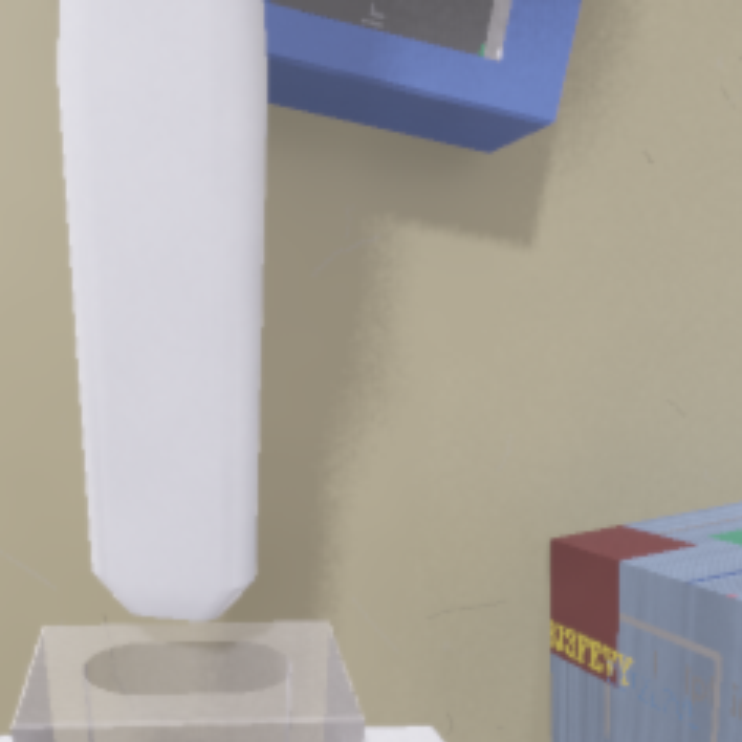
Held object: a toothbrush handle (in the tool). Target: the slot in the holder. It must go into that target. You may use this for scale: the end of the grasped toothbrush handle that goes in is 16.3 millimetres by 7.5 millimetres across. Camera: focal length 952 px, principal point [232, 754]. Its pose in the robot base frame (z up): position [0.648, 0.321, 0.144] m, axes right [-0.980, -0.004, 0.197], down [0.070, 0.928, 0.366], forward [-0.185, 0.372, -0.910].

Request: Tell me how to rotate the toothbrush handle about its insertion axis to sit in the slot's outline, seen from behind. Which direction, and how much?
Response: Counterclockwise, 15 degrees
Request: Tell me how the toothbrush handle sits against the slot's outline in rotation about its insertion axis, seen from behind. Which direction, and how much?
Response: Clockwise, 15 degrees
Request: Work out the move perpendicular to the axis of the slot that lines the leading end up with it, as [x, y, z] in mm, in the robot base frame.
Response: [-0.9, 0.3, 2.2]
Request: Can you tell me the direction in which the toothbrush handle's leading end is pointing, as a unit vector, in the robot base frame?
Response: [-0.03, 0.99, -0.17]
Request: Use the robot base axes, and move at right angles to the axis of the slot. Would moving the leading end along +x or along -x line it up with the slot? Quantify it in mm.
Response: 1 mm -x
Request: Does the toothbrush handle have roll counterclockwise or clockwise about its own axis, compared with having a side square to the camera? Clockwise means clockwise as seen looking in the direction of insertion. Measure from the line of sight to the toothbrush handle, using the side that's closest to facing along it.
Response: Clockwise
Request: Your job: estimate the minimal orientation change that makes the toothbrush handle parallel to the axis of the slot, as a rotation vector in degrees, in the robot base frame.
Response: [1, 0, 0]
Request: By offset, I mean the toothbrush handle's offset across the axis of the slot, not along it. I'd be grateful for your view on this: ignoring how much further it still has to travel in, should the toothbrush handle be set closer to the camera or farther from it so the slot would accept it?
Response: closer
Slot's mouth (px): [188, 666]
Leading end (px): [174, 609]
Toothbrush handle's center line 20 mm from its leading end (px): [169, 401]
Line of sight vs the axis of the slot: 65°
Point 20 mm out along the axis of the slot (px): [183, 467]
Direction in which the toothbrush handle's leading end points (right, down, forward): [-0.01, 0.85, 0.52]
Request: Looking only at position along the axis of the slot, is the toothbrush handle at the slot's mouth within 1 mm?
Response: No
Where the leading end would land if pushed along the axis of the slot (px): [176, 658]
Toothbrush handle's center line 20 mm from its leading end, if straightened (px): [168, 400]
